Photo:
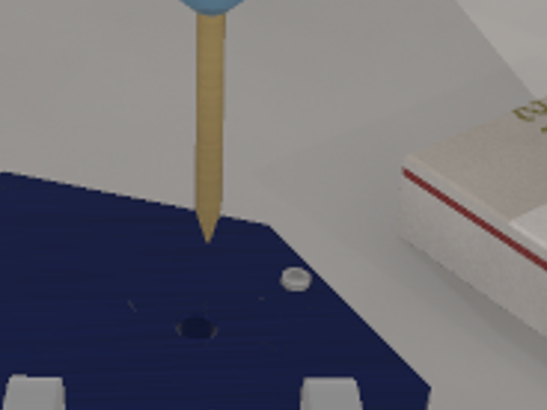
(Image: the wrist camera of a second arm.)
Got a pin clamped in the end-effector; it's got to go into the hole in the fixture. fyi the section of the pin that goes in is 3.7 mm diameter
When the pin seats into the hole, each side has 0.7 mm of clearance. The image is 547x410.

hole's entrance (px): [197, 325]
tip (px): [207, 240]
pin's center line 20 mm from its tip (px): [209, 116]
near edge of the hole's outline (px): [196, 336]
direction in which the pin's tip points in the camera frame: [-0.01, 0.89, 0.46]
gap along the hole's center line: 0.010 m
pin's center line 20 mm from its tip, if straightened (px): [217, 117]
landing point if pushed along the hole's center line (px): [203, 300]

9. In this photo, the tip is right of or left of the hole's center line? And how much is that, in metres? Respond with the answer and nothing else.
0.001 m right

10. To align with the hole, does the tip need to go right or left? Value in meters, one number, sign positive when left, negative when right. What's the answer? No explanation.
0.001

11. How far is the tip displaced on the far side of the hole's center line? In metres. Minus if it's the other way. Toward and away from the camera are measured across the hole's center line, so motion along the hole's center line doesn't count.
0.006

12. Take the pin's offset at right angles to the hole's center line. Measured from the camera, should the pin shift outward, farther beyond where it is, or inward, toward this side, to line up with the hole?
Inward

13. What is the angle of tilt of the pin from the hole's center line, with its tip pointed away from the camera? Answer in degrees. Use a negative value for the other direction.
0

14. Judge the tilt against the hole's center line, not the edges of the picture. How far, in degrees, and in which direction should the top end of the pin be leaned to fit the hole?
3° to the right

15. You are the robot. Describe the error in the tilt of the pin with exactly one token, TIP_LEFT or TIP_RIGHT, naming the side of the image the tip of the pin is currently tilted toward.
TIP_RIGHT
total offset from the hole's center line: 0.006 m
